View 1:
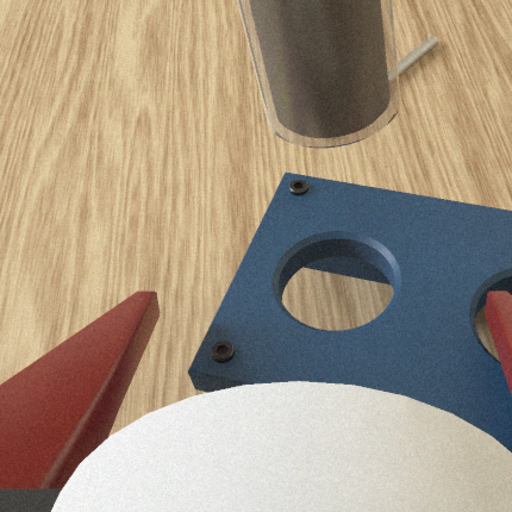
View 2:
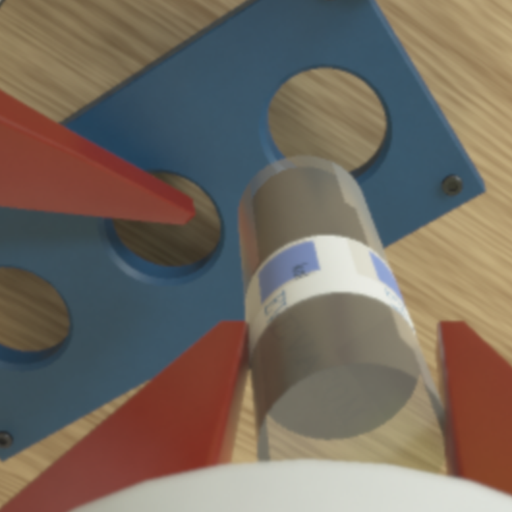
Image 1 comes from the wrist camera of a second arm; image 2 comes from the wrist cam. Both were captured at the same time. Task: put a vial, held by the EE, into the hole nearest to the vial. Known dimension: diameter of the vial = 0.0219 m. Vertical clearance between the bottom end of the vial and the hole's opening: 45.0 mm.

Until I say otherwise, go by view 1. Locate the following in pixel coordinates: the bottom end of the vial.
(334, 113)
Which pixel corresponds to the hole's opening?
(336, 278)
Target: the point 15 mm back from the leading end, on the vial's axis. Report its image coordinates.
(319, 24)
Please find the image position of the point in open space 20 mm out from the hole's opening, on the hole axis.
(331, 214)
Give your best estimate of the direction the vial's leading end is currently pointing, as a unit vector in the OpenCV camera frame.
[0.14, 0.70, 0.70]
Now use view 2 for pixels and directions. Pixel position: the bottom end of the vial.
(302, 214)
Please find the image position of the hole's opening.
(325, 130)
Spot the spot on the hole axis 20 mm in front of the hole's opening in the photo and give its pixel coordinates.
(321, 162)
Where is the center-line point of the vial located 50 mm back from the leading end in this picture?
(335, 361)
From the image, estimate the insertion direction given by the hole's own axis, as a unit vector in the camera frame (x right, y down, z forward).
[0.00, -0.46, 0.89]
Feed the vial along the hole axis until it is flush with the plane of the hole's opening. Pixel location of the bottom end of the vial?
(315, 132)
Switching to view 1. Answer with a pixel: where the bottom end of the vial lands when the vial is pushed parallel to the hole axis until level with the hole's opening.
(344, 283)
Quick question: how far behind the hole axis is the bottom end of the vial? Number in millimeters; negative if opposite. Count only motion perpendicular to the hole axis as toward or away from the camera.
-1.4
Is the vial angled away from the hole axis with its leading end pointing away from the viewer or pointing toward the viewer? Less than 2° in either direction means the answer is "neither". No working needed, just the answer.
Toward
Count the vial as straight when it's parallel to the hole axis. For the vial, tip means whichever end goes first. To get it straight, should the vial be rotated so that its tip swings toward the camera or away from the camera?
Away from the camera
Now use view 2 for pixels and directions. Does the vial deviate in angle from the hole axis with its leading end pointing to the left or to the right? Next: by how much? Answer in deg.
Left, 8.4°
